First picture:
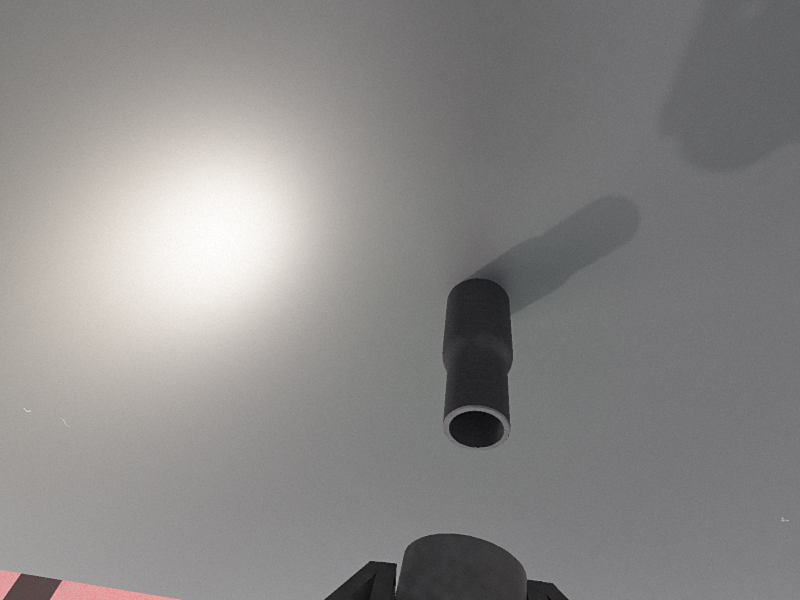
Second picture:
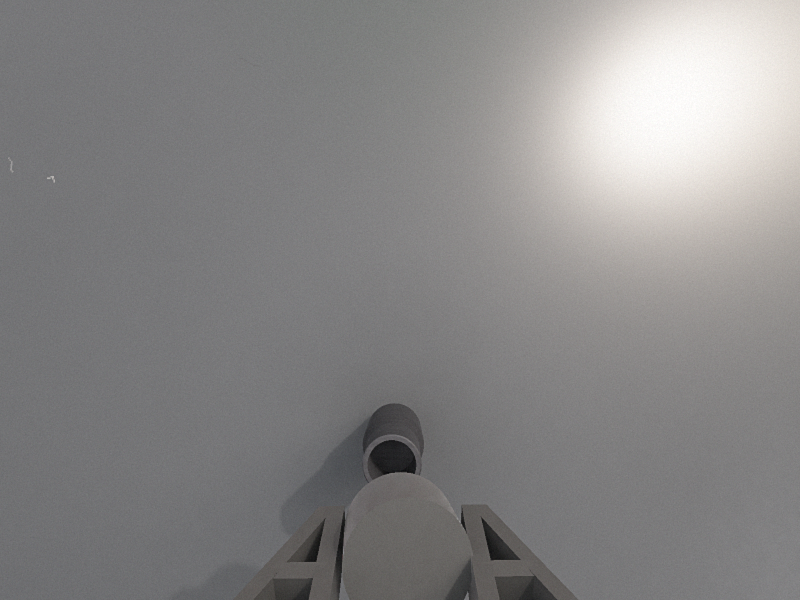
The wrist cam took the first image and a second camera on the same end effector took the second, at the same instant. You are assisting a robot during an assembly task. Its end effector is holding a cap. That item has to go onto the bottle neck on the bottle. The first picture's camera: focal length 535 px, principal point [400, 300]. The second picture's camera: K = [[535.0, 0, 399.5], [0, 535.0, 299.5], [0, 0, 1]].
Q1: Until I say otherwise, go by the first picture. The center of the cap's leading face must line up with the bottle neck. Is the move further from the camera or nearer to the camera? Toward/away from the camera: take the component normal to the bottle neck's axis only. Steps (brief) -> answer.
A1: The first picture: leading end at [463, 567], bottle neck at [476, 429]
The second picture: leading end at [399, 528], bottle neck at [391, 464]
Let g be the gap along the axis, d the offset away from the first picture's camera, and s the offset to the right in the first picture
s ≈ -1.6 mm
In the first picture it looks 20.9 mm out along the axis: 0.76 g + 0.65 d + 0.01 s = 20.9
In the second picture it looks 10.3 mm out along the axis: 0.24 g - 0.96 d + 0.14 s = 10.3
Solving: g = 30.4 mm, d = -3.4 mm
Answer: Further

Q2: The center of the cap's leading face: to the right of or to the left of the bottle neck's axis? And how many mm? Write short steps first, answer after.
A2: Leading end at [463, 567], bottle neck at [476, 429]
Gap along the axis ≈ 30.6 mm
Pushed straight on, it lands at [468, 417]
Its miss has a component of 8.2 px to the left
Scale that way ≈ 4.98 px/mm
Offset = 8.2 / 4.98 = 1.6 mm
Answer: Left, 1.6 mm

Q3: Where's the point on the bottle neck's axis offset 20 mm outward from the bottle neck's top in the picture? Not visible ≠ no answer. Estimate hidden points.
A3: [475, 518]

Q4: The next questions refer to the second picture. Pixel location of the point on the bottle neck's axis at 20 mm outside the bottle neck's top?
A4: [390, 490]

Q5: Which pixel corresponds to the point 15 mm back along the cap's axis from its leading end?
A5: [408, 564]

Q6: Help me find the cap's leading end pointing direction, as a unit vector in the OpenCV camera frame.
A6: [-0.08, 0.08, 0.99]

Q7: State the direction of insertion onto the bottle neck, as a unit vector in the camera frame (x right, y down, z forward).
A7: [0.00, 0.06, 1.00]

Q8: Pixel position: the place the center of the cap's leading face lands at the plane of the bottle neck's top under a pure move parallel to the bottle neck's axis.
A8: [400, 479]
